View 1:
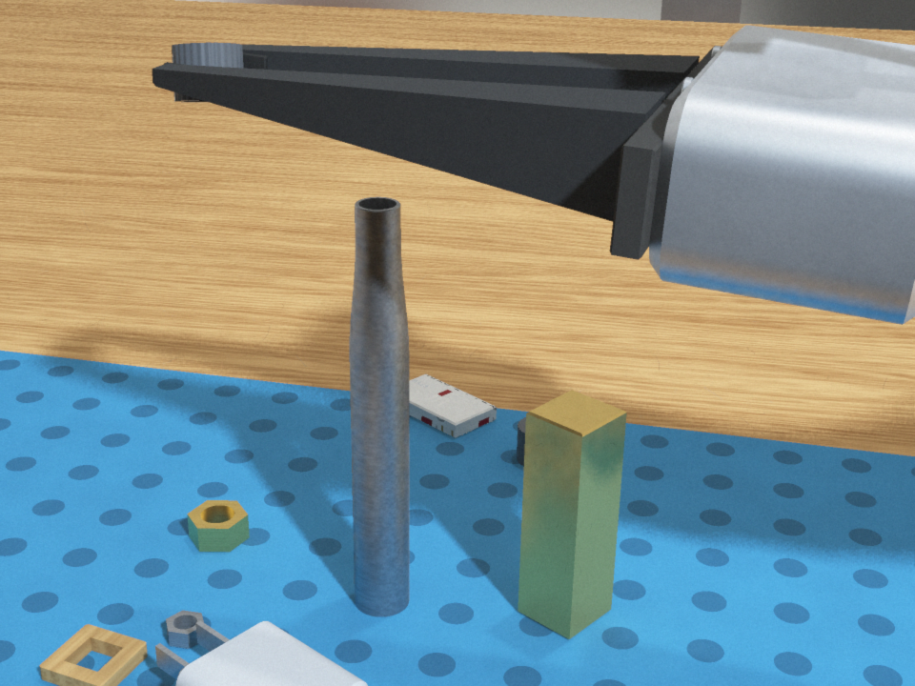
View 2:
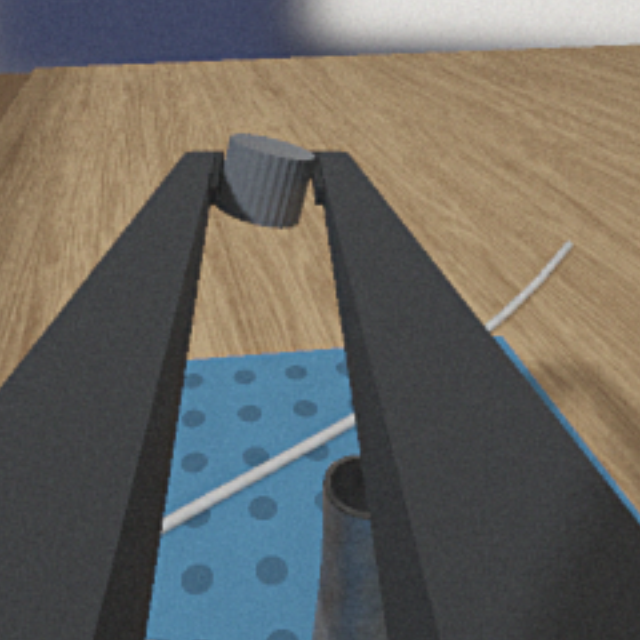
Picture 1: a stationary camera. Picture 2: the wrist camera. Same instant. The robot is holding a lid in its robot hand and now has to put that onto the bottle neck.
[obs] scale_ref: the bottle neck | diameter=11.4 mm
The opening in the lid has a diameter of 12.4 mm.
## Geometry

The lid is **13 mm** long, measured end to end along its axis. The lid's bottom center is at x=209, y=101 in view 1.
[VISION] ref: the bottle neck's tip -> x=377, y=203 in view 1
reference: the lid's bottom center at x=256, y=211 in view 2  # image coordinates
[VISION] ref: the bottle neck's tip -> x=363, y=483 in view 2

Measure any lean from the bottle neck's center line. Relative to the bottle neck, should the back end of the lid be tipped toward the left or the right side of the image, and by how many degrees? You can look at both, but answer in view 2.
Toward the left side, 13 degrees
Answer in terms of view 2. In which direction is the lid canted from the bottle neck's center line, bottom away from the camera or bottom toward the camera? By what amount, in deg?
Toward, 8°
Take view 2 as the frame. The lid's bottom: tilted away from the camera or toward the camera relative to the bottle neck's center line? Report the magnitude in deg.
Toward, 8°
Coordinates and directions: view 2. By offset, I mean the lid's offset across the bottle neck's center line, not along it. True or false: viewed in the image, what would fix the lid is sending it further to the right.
True
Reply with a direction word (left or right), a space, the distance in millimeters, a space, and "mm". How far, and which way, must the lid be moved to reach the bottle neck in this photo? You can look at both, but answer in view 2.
right 17.8 mm
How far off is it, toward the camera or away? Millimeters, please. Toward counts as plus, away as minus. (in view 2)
-35.0 mm
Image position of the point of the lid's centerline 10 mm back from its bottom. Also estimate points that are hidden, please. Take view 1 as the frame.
x=207, y=57
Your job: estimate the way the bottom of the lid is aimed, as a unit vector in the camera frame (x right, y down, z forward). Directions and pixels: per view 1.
[0.02, 0.99, 0.15]
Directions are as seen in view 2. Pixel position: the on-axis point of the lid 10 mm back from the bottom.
x=269, y=160
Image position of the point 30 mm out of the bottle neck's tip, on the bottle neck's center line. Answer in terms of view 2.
x=369, y=292
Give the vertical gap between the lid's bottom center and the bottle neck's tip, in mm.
25.6 mm
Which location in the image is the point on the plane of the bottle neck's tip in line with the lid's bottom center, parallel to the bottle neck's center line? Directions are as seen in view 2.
x=257, y=334
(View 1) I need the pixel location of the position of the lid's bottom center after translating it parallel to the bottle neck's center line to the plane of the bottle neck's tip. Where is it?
x=216, y=204
